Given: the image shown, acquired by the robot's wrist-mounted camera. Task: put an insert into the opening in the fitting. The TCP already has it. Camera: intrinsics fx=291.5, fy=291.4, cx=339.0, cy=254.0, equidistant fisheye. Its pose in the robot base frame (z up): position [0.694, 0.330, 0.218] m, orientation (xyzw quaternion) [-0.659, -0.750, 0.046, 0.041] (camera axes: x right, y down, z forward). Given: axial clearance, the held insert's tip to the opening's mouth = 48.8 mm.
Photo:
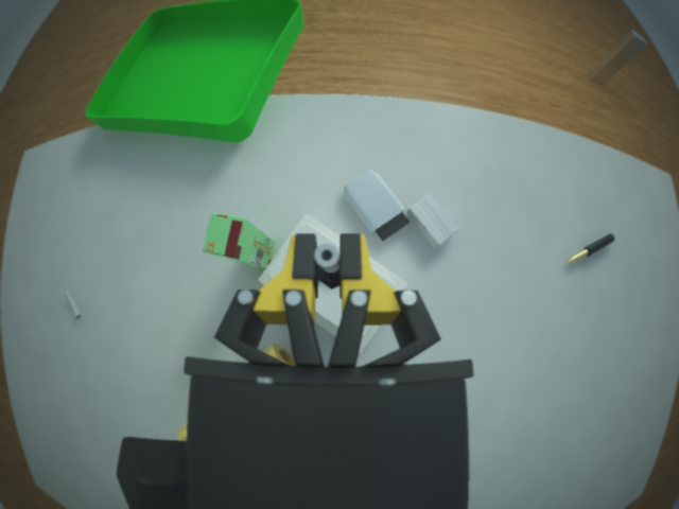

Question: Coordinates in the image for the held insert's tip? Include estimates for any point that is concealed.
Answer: (330, 263)

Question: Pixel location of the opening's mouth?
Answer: (333, 272)

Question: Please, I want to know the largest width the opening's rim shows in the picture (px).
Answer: 16 px

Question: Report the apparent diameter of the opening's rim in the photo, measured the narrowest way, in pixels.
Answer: 16 px

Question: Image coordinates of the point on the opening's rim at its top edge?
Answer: (333, 264)

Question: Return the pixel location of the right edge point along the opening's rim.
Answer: (341, 272)

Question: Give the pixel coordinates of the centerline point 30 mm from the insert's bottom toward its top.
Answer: (327, 255)

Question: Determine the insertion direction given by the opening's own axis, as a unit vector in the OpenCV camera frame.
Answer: [0.00, 0.12, 0.99]

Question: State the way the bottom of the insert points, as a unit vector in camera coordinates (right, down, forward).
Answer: [0.01, 0.11, 0.99]

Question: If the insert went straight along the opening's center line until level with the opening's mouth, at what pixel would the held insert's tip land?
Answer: (333, 271)

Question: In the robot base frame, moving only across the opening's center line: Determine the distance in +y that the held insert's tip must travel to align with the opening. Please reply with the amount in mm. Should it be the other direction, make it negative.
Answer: 0.1

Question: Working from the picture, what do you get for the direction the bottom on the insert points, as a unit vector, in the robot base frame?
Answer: [-0.01, 0.01, -1.00]

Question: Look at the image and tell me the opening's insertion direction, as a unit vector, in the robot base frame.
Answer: [0.00, 0.00, -1.00]

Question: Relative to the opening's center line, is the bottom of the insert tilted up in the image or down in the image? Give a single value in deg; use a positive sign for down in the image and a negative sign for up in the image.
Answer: 0

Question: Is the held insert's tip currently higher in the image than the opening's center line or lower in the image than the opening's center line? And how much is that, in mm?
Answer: Higher, 1.2 mm

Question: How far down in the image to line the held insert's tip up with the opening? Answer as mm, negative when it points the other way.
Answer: 1.2
